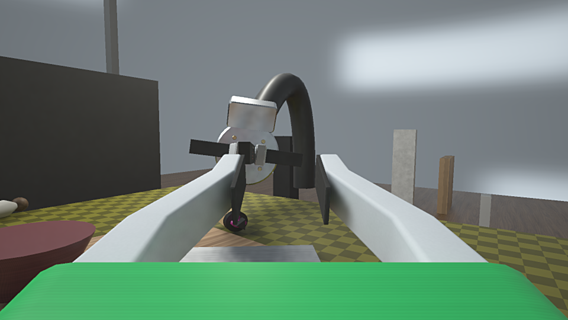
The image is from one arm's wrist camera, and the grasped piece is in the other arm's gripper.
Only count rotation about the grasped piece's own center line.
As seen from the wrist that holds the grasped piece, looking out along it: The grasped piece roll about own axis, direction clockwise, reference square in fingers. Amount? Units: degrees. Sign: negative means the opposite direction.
+7
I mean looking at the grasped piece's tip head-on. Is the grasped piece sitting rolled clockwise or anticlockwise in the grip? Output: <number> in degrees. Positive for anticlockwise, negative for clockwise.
+7
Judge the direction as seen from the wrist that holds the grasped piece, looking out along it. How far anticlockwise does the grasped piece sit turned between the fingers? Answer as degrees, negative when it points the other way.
-7
